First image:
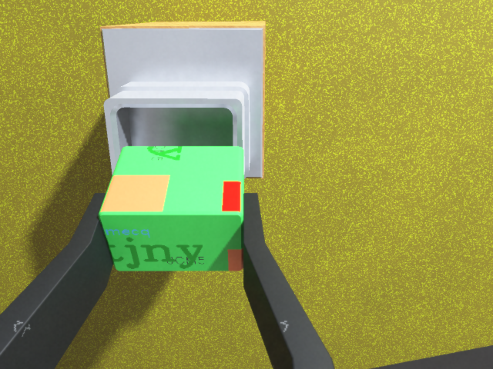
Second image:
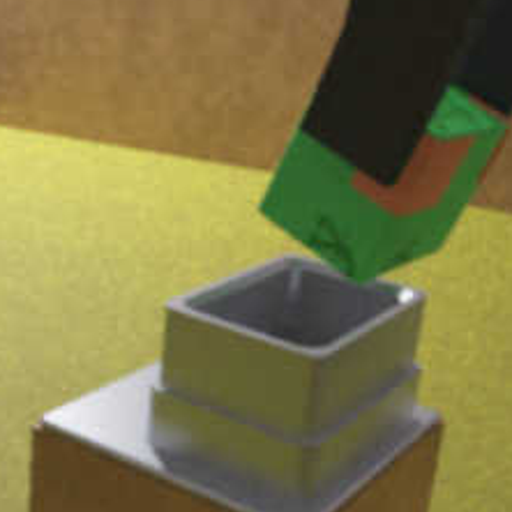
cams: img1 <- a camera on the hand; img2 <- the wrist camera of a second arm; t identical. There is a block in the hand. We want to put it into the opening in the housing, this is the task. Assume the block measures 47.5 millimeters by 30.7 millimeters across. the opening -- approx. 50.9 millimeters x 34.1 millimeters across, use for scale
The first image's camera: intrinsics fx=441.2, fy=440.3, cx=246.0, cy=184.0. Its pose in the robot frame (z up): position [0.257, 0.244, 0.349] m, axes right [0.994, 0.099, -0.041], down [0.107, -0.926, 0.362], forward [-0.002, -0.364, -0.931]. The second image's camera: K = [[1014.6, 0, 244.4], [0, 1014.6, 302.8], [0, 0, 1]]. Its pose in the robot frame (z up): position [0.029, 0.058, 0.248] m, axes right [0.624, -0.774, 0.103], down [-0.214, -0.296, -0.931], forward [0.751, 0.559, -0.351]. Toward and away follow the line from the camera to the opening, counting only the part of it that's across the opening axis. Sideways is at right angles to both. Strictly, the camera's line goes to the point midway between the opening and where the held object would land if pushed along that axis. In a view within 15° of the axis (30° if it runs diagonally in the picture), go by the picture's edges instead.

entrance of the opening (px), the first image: [175, 146]
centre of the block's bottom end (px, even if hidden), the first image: [186, 175]
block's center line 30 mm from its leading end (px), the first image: [177, 229]
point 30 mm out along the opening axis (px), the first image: [160, 169]
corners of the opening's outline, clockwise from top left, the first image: [113, 108], [232, 108], [233, 183], [122, 182]
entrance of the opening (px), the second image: [302, 297]
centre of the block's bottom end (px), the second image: [352, 232]
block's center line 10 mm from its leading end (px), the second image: [371, 197]
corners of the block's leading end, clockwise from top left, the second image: [256, 211], [348, 189], [437, 250], [356, 284]
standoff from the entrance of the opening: 17.1 mm
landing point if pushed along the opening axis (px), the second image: [342, 298]
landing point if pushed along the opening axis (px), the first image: [192, 162]
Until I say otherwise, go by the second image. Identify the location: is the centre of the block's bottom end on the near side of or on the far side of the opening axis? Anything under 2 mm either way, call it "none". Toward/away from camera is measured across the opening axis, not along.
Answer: far side
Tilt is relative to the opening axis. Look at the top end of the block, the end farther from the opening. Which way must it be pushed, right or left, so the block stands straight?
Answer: Left
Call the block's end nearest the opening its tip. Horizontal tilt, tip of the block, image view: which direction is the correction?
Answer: Right
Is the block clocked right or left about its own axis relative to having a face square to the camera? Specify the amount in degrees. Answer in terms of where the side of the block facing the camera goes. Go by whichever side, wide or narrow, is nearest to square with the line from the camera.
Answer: left, 19°
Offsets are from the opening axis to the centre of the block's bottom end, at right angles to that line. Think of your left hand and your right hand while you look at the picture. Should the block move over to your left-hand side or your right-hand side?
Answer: It should move over to the left-hand side.
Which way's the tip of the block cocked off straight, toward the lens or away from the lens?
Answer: Away
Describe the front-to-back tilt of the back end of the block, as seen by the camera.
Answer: Leaning toward the camera
